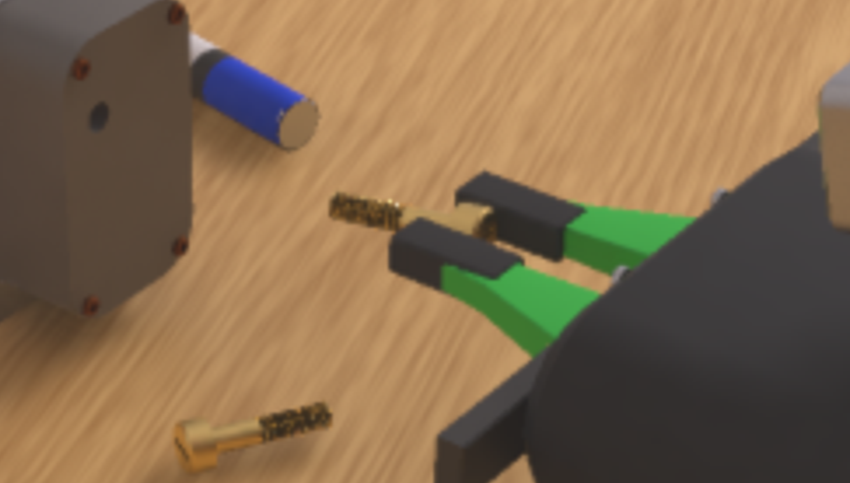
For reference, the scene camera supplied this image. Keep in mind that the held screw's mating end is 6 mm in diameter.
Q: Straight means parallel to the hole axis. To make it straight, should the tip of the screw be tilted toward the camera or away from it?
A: The tip should be tilted 4° away from the camera.

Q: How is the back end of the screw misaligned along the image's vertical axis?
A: Tilted up

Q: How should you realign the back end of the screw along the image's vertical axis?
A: Tilt it down

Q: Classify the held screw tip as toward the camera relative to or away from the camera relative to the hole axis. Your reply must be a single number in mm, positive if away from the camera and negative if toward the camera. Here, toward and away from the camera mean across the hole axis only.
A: -0.9

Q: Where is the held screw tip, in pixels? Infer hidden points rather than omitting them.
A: (334, 205)

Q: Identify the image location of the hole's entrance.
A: (98, 117)

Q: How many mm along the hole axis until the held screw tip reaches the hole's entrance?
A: 62.1 mm

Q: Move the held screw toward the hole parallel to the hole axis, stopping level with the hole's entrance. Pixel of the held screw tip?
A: (98, 112)
